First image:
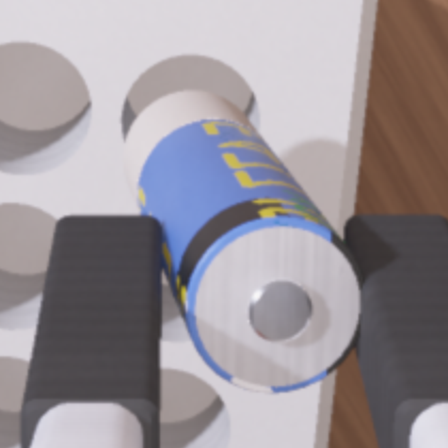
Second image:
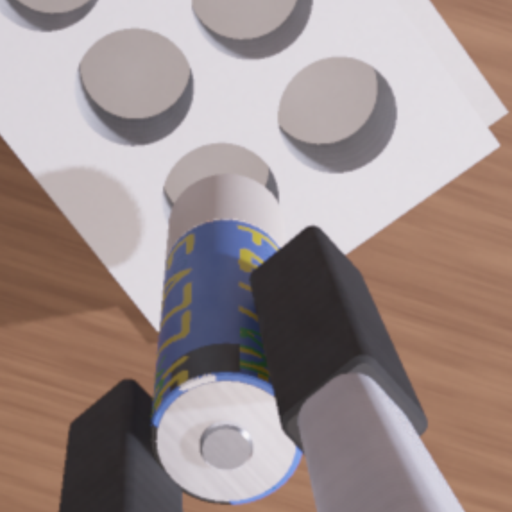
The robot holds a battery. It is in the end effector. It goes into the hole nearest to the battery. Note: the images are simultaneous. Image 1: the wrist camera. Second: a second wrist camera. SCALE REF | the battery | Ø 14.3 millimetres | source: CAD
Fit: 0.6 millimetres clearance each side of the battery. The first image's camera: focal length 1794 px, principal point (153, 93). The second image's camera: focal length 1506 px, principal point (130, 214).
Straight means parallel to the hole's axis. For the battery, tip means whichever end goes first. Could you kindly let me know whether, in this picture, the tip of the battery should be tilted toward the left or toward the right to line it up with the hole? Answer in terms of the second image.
The tip should be tilted toward the left.

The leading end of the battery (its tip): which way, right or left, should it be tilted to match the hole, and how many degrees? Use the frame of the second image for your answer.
Left, 4°

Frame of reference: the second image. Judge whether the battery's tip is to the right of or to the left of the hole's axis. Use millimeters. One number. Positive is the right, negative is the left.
0

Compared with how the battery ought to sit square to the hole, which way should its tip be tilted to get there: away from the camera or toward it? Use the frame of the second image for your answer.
Away from the camera

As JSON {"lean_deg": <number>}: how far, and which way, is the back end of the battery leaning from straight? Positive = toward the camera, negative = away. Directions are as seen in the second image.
{"lean_deg": -7}

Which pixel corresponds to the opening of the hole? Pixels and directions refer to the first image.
(190, 121)

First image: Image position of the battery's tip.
(190, 156)

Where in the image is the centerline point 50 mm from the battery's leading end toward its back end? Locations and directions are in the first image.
(278, 307)

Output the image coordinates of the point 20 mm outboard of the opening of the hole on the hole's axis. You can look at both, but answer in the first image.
(192, 177)

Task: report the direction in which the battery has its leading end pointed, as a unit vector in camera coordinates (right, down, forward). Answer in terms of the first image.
[-0.11, -0.20, 0.97]

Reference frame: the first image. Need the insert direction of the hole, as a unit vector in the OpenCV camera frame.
[0.01, -0.27, 0.96]

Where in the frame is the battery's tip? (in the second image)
(226, 226)

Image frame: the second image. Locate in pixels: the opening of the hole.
(220, 200)

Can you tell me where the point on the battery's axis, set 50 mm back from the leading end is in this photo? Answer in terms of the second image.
(226, 442)

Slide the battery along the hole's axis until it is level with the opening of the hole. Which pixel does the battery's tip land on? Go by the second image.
(221, 199)

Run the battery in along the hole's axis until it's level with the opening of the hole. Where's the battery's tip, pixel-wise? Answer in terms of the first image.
(189, 121)

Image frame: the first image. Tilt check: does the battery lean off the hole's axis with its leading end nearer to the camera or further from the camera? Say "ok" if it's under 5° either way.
ok

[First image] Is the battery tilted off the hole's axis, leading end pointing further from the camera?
Yes
